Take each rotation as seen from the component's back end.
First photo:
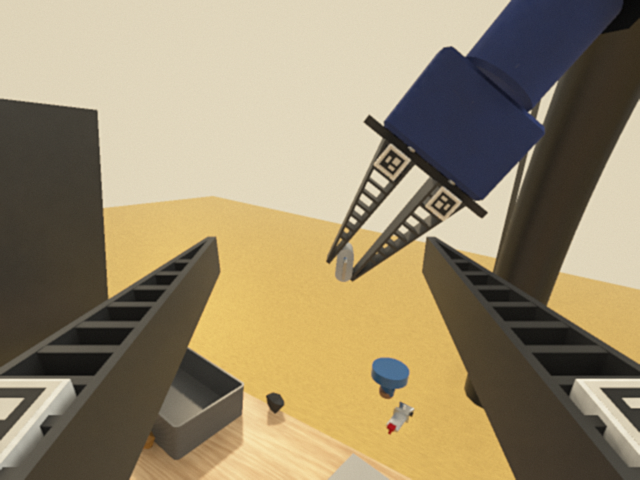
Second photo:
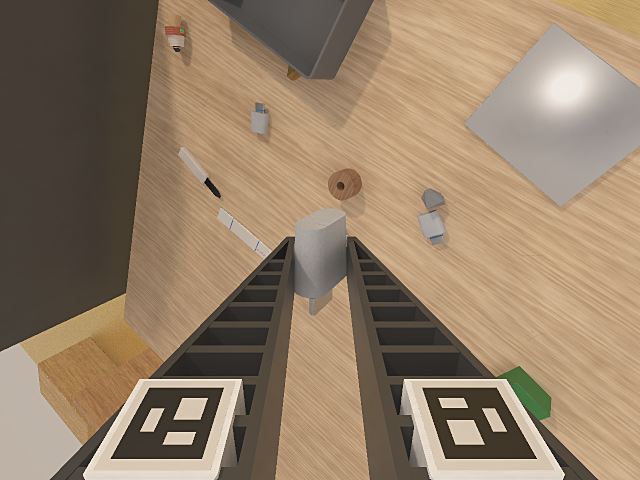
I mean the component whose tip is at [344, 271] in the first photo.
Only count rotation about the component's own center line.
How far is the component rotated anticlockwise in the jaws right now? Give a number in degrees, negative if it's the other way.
-31.8
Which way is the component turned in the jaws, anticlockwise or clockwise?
clockwise
